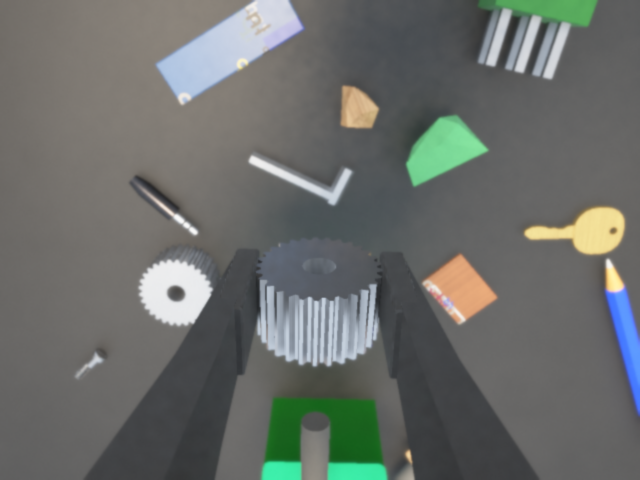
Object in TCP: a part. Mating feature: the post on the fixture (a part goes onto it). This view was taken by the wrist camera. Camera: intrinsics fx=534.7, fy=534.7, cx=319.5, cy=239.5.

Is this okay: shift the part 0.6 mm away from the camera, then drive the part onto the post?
Not yet. That move goes the wrong way. Tilt the part's rear end 5° away from the camera, pivoting on its leading end. Move the part 0.6 mm toward the camera. Then slide it straight on.

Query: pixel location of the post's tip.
(315, 421)

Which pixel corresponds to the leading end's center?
(317, 326)

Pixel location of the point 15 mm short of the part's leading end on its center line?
(318, 282)

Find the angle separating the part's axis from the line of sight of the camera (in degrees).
54

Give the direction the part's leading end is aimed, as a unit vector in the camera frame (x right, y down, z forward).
[-0.03, 0.89, 0.45]

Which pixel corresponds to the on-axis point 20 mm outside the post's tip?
(316, 368)

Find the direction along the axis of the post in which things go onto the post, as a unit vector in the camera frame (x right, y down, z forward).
[-0.02, 0.93, 0.37]

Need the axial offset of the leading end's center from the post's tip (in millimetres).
34.1

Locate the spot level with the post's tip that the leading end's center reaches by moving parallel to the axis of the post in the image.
(315, 420)

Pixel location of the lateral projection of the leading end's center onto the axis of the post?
(317, 327)
